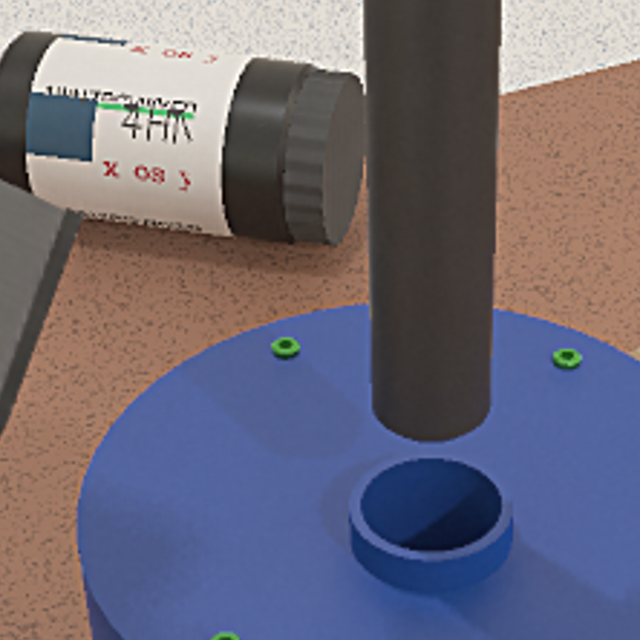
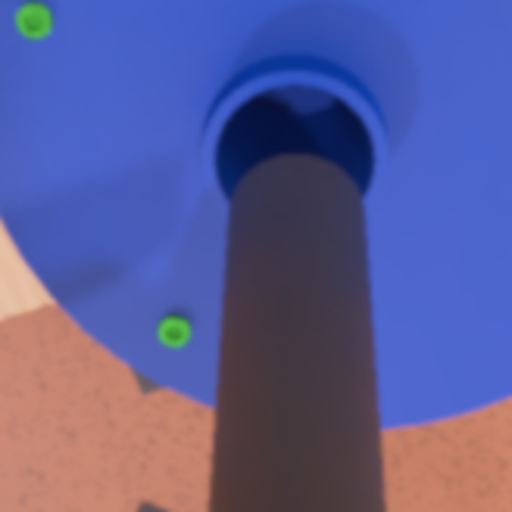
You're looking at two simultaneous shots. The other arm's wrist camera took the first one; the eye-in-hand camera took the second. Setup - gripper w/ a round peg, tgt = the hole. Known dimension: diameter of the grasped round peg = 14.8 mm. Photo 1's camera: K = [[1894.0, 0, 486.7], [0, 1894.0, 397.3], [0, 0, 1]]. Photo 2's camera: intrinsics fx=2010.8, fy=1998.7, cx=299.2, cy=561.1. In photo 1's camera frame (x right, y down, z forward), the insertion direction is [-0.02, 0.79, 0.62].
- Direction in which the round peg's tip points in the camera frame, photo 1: [-0.02, 0.78, 0.62]
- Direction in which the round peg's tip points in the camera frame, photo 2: [0.00, -0.56, 0.83]
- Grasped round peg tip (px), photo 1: (431, 413)
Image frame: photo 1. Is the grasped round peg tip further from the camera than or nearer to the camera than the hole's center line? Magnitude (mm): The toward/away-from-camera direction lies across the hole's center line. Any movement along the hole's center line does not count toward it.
Further, 0.3 mm
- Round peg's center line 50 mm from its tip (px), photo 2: (297, 450)
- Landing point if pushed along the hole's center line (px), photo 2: (296, 160)
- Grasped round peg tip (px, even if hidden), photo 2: (296, 213)
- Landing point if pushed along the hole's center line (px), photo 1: (431, 502)
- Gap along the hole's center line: 14.7 mm
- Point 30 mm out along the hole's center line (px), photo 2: (295, 276)
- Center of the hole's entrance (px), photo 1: (431, 503)
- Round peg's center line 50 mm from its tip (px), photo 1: (432, 52)
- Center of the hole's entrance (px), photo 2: (294, 161)
